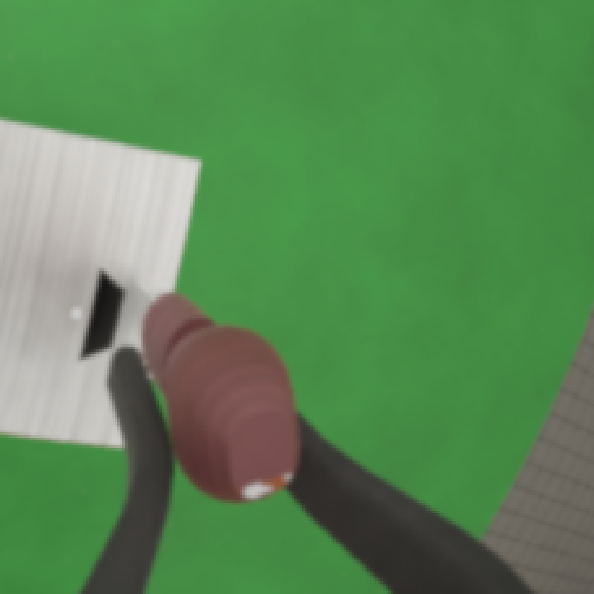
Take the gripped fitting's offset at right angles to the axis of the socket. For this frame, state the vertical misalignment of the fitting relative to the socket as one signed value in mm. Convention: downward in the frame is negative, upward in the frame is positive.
+1.0 mm

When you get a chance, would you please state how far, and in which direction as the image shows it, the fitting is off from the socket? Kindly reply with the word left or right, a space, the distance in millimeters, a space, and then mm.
right 8.8 mm

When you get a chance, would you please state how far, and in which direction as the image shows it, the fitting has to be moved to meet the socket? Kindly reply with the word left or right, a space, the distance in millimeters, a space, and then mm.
left 8.8 mm

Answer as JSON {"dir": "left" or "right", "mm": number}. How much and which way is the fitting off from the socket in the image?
{"dir": "right", "mm": 8.8}

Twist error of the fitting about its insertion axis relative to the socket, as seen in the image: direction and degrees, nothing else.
counterclockwise 24°

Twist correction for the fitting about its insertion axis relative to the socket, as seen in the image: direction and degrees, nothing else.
clockwise 24°

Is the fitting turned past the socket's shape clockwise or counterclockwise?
counterclockwise

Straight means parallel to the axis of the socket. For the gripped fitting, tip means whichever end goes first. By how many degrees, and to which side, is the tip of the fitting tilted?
8° to the right
